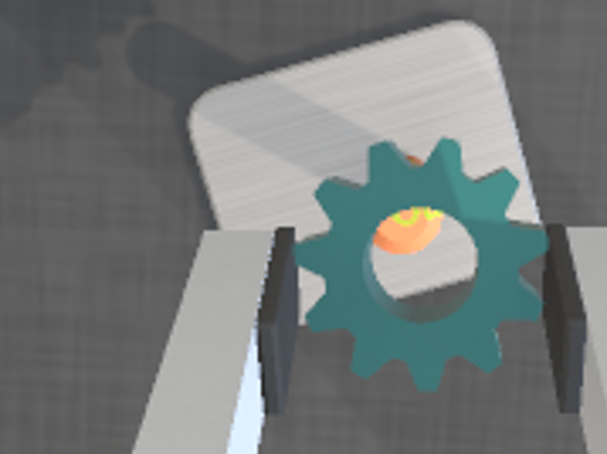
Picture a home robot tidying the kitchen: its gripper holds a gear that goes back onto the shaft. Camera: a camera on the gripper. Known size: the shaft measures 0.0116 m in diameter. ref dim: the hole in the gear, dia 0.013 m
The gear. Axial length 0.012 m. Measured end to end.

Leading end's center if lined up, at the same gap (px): (400, 236)
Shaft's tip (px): (401, 215)
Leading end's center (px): (424, 255)
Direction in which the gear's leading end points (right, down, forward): [0.04, -0.14, 0.99]
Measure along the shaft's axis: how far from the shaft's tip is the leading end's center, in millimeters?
Unclear from nearly end-on: probably 12 to 30 mm. A look from the side would settle it.
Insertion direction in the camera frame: [-0.01, -0.18, 0.98]
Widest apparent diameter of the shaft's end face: 54 px
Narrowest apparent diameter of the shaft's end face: 54 px
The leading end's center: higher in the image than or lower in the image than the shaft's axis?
Lower
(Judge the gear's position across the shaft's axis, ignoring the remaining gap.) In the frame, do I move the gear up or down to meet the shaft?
up
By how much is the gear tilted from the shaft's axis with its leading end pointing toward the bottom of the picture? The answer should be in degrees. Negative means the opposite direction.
2
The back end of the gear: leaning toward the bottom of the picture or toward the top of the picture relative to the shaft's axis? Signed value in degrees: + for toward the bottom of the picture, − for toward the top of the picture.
-2
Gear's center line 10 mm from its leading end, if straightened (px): (425, 267)
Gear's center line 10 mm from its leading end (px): (421, 263)
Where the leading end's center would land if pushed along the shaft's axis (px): (422, 231)
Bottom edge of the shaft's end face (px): (401, 242)
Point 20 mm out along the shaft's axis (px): (400, 233)
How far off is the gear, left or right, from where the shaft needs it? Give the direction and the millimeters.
2.9 mm right
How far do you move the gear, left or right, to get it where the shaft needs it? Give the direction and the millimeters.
2.9 mm left
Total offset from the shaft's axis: 3.7 mm
